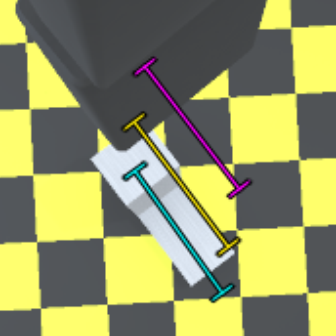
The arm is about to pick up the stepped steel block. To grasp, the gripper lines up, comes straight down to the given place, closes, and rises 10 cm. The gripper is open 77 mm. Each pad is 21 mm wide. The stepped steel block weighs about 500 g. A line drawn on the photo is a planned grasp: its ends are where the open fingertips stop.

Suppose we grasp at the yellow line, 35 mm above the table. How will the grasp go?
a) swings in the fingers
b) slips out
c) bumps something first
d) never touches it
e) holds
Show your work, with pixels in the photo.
Open fingertips: (134, 121) and (228, 246)
Way in: clear.
The fingers overlap it by 31 mm from their tips.
Width at the pads: 26 mm
Once gripped, the pads press on it head-on.
Weight: about 500 g
Center of mass: (152, 188), 14 mm horizontally from the middle of where it's gripped
The pads can hold that.
Answer: e
